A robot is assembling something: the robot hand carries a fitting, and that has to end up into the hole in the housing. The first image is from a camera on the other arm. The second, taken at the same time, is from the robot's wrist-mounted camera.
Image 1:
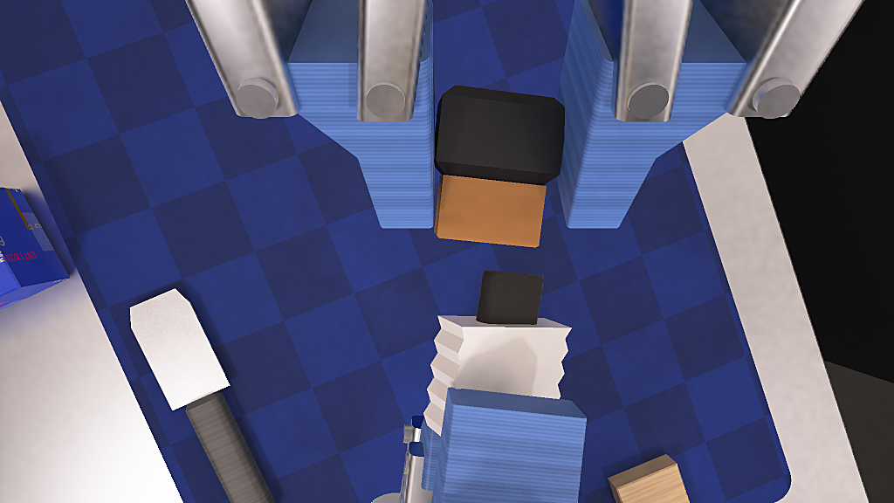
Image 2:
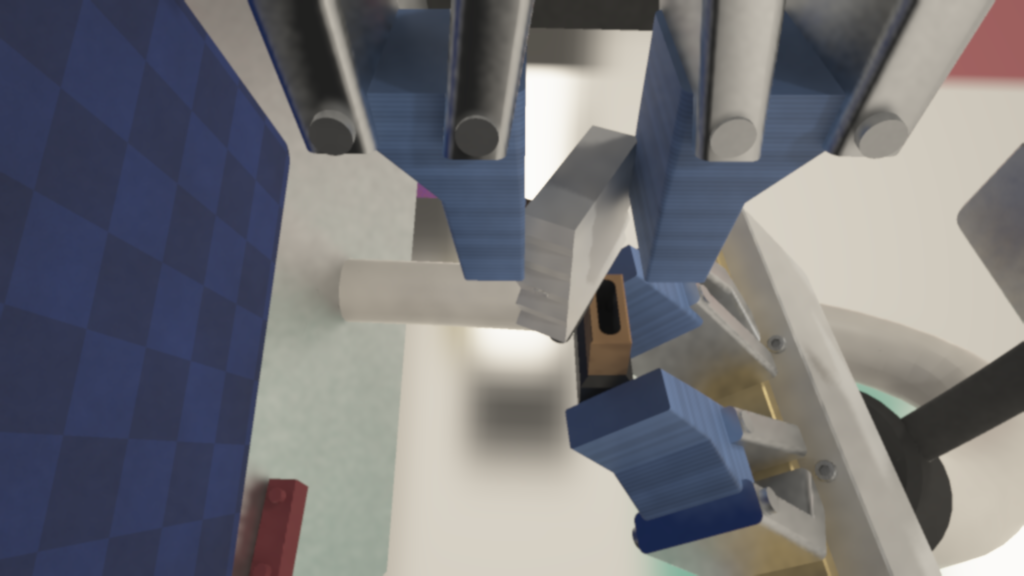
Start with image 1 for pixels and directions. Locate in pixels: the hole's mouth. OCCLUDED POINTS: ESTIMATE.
x=484, y=240
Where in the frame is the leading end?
x=514, y=273
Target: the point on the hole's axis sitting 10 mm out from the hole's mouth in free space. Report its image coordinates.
x=477, y=299
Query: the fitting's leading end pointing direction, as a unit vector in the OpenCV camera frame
[0.14, -0.99, -0.07]
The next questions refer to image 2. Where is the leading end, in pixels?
x=571, y=316
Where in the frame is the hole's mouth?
x=607, y=306
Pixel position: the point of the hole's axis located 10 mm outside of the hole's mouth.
x=611, y=268
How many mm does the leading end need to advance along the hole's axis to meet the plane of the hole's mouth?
6 mm
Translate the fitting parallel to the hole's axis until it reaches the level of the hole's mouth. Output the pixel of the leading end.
x=570, y=338
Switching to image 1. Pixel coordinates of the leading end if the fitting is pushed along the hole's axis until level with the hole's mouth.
x=518, y=240
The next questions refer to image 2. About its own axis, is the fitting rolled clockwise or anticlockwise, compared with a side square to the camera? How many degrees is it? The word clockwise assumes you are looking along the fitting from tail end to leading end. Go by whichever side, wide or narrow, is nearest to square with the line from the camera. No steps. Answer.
clockwise, 20 degrees
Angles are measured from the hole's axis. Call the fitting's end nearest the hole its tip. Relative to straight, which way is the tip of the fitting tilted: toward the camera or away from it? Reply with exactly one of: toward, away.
toward
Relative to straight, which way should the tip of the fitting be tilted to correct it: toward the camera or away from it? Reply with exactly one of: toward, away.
away
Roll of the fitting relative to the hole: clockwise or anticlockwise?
clockwise
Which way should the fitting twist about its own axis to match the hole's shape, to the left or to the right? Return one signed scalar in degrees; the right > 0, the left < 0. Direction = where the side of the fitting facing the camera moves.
26
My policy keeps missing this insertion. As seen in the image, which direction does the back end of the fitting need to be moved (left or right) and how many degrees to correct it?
Left, 2 degrees
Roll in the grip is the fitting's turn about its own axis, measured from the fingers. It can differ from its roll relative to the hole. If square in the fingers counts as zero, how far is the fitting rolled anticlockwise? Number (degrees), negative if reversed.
-26
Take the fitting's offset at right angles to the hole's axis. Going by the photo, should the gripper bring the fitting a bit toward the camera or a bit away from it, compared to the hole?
A bit away from the camera, 8 mm.
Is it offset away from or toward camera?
Toward
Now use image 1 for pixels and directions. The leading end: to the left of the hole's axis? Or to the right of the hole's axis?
right
